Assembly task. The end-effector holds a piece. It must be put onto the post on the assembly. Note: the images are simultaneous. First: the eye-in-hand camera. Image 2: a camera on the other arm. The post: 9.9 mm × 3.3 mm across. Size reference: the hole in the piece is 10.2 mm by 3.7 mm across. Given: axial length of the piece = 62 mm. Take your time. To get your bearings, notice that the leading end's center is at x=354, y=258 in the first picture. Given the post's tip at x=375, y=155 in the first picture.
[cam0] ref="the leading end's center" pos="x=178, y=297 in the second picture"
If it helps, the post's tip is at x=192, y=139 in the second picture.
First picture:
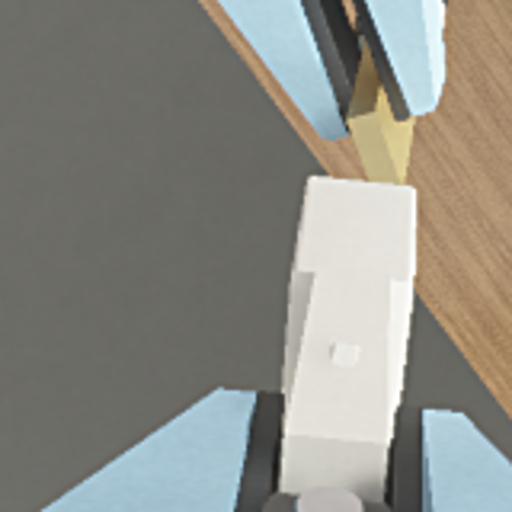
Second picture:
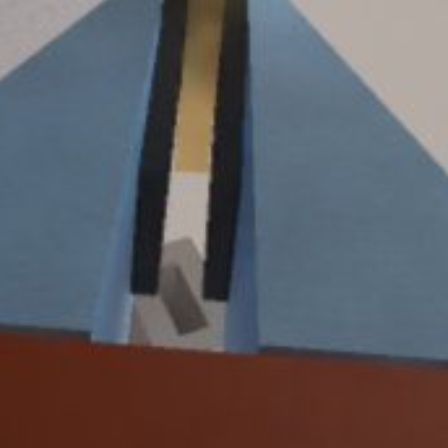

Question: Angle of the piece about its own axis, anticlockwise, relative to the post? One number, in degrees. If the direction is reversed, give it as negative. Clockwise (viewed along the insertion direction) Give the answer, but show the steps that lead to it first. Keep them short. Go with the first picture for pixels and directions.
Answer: Across its leading end, its midline runs from x=301, y=252 to x=407, y=263
Matched to the post, that would run from x=304, y=272 to x=405, y=243
So it's rolled about 24° clockwise
So: -24

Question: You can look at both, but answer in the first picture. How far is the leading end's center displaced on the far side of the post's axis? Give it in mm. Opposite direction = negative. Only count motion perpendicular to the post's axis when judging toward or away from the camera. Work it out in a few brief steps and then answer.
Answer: The first picture: leading end at x=354, y=258, post at x=375, y=155
The second picture: leading end at x=178, y=297, post at x=192, y=139
Let g be the gap along the axis, d the offset away from the first picture's camera, and s the offset to the right in the first picture
s ≈ 0.0 mm
In the first picture it looks 10.2 mm out along the axis: 0.43 g + 0.9 d = 10.2
In the second picture it looks 17.9 mm out along the axis: 0.75 g - 0.57 d - 0.34 s = 17.9
Solving: g = 23.8 mm, d = -0.1 mm
So: -0.1

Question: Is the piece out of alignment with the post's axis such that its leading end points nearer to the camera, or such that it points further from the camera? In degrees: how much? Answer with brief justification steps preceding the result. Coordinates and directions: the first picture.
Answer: If it were straight, the piece would be seen about 29° from end-on
It's seen about 29° from end-on
Its tail end leans 29 - 29 = 0°
So: 0°
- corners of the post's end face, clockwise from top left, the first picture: x=346, y=120, x=375, y=111, x=403, y=190, x=375, y=197
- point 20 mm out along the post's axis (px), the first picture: x=358, y=239
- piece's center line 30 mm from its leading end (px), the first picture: x=337, y=432
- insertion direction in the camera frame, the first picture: [0.06, -0.53, 0.85]
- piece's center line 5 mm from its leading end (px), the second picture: x=177, y=327
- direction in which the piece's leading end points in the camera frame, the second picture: [0.05, -0.83, -0.55]
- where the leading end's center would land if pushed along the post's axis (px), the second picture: x=192, y=139
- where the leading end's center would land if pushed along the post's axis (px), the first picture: x=375, y=155
